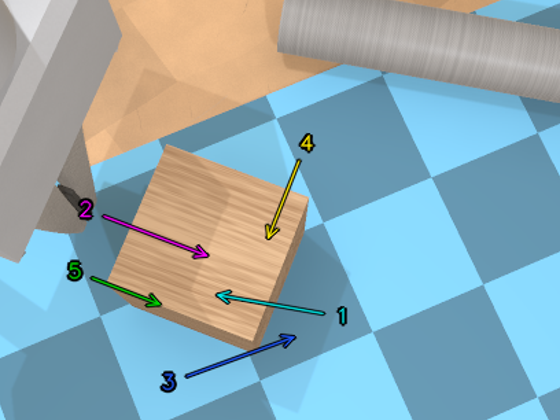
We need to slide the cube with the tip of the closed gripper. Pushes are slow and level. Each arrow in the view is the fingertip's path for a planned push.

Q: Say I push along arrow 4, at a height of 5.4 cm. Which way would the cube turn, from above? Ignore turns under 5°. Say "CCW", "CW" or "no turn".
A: CW

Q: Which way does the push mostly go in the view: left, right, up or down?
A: down
